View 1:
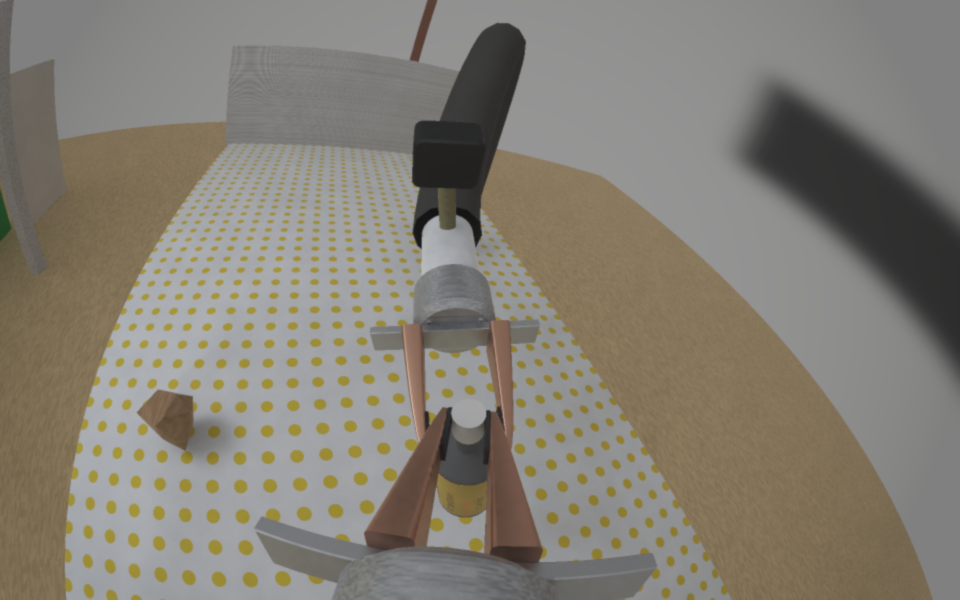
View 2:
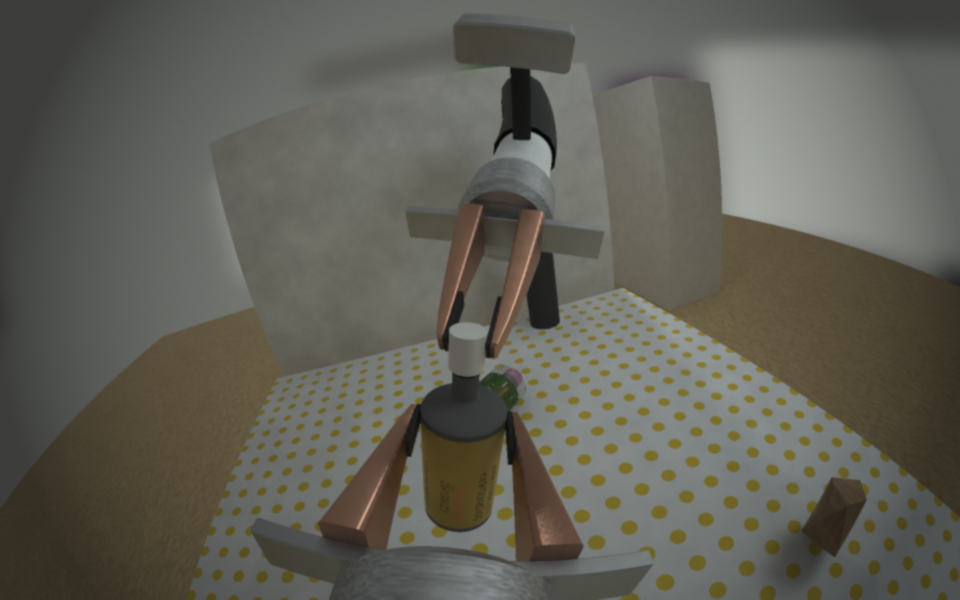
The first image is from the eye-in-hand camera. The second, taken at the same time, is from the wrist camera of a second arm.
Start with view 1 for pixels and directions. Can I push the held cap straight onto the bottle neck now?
Yes. It's lined up and straight, so slide it straight on.
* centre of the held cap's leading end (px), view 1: [468, 430]
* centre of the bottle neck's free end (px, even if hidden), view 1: [467, 433]
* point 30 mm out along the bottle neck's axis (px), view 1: [469, 400]
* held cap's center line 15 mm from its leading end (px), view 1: [468, 414]
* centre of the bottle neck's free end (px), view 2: [466, 371]
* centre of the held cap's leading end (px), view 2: [466, 366]
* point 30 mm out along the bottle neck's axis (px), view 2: [470, 305]
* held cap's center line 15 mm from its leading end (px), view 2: [468, 334]
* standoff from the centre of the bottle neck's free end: 2.5 mm
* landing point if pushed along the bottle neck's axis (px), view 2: [465, 371]
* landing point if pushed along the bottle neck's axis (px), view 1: [468, 432]
